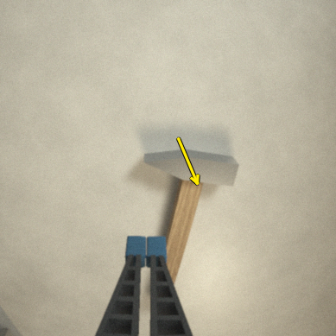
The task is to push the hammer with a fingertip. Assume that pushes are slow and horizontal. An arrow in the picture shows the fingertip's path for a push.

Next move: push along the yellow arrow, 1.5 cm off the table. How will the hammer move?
It slides along with almost no turn.

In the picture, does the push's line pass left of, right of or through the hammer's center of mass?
Through it

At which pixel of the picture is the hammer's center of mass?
(195, 178)

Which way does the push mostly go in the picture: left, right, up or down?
down

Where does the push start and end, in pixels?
From (178, 138) to (197, 183)
